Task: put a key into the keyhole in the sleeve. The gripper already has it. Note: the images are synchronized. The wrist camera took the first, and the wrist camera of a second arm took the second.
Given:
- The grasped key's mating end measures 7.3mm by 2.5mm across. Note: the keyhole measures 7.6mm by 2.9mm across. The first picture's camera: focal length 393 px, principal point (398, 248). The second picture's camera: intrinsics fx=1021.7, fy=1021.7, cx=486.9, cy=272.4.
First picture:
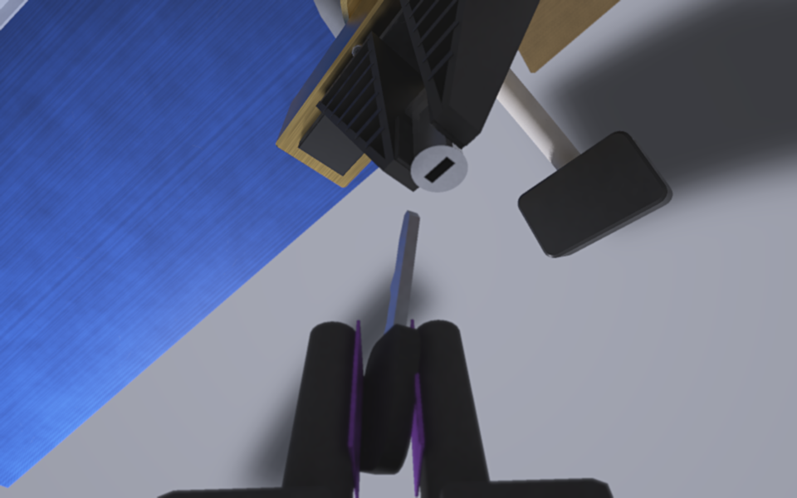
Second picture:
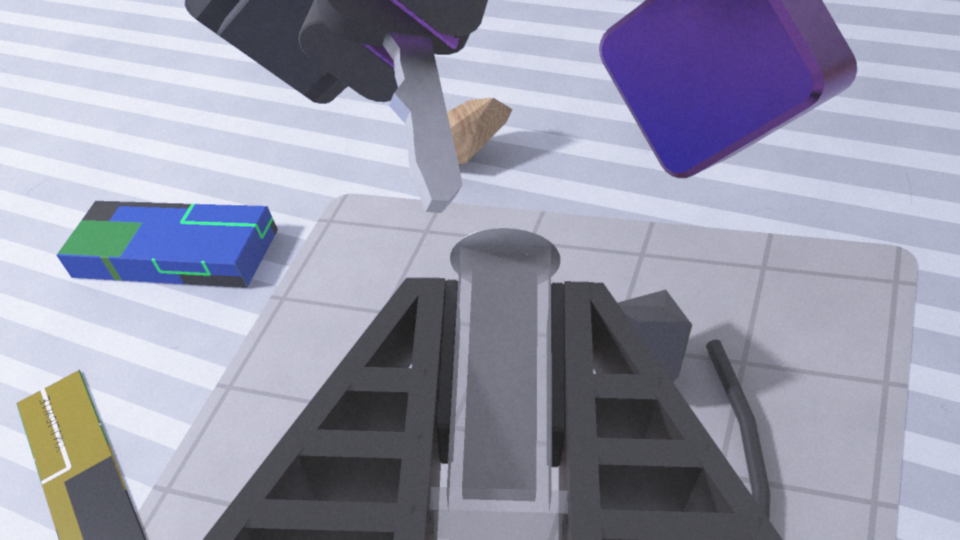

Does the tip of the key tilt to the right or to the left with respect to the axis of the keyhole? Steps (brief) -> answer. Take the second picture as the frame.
Tip at (436, 206)
30 mm back along its center line: (403, 37)
If it were straight, that would be at (449, 36)
The difference has a component of 45.8 px to the left
At about 7.09 px/mm, that's 45.8 / 7.09 = 6.5 mm
Its tail end leans asin(6.5 / 30) = 13° that way, so its tip points to the right
Answer: Right

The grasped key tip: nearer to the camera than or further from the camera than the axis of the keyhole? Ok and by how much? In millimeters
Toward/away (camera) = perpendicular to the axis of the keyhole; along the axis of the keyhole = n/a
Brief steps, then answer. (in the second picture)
The second picture: tip at (436, 206), keyhole at (505, 260)
The first picture: tip at (410, 214), keyhole at (439, 170)
Let g be the gap along the axis, d the offset away from the second picture's camera, and s the offset to the right in the second picture
s ≈ -8.7 mm
In the second picture it looks 6.5 mm out along the axis: 0.83 g - 0.56 d - 0.02 s = 6.5
In the first picture it looks -7.5 mm across the axis (right is positive): -0.67 d + 0.74 s = -7.5
Solving: g = 8.7 mm, d = 1.6 mm
Answer: 1.6 mm further

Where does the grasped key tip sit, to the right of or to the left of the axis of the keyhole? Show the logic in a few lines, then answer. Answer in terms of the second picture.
Tip at (436, 206), keyhole at (505, 260)
Gap along the axis ≈ 8.8 mm
Pushed straight in, it lands at (432, 264)
Its miss has a component of 72.5 px to the left
Scale that way ≈ 8.33 px/mm
Offset = 72.5 / 8.33 = 8.7 mm
Answer: Left

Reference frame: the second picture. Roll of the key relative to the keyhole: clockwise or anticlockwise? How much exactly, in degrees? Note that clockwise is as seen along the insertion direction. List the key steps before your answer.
Across its tip, its midline runs from (428, 205) to (444, 207)
Matched to the keyhole, that would run from (428, 207) to (445, 205)
So it's rolled about 21° anticlockwise
Answer: 21° anticlockwise

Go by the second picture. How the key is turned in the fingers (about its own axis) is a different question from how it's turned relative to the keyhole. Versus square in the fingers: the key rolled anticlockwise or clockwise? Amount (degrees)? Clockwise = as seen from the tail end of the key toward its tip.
17° clockwise
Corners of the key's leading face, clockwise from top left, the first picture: (407, 209), (417, 213), (414, 218), (404, 215)
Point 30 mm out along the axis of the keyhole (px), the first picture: (450, 270)
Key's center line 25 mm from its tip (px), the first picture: (396, 315)
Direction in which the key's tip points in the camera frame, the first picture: [0.13, -0.84, 0.53]
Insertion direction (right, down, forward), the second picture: [-0.03, 0.84, -0.55]
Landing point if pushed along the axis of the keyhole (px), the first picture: (410, 189)
